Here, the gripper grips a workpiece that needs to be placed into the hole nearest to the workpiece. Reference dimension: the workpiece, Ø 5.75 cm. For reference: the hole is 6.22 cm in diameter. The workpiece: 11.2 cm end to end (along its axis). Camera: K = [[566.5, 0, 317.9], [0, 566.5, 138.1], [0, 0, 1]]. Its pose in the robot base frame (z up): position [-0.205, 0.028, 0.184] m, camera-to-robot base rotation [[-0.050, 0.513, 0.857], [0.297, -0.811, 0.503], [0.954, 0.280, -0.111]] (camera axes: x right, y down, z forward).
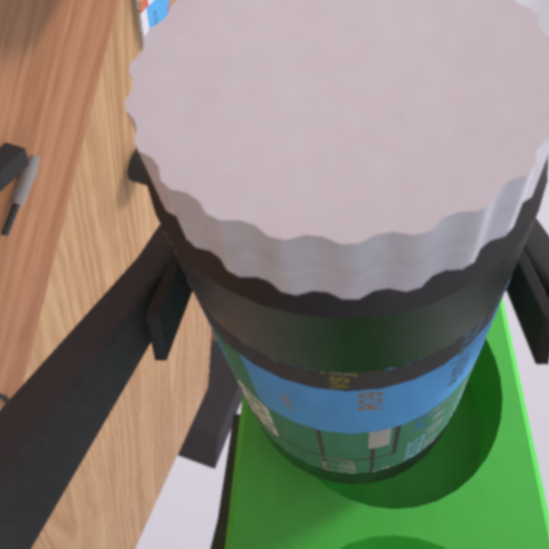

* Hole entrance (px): [385, 376]
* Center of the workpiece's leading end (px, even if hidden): [351, 365]
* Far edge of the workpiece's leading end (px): [358, 277]
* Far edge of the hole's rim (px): [389, 275]
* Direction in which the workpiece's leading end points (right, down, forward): [0.06, 0.66, 0.75]
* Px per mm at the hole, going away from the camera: 3.7
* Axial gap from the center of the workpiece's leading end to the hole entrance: 1.3 mm
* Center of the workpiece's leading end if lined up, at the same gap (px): [386, 374]
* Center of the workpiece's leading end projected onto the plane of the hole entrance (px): [351, 367]
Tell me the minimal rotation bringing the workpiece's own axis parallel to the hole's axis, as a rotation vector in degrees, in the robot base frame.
[0, 0, -2]
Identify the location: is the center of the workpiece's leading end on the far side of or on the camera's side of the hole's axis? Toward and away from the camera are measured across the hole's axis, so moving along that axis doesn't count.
Far side
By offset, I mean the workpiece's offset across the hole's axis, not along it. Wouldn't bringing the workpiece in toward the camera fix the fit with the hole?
Yes
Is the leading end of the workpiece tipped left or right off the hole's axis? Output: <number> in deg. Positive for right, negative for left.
1
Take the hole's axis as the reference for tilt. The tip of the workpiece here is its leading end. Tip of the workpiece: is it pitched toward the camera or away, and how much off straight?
Away, 2°
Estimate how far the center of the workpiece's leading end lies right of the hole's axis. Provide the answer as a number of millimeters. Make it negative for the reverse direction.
-9.5
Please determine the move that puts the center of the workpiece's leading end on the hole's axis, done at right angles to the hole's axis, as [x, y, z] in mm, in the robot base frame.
[-1.4, 0.5, 9.5]
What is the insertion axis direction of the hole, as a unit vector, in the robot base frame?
[0.97, -0.18, 0.15]
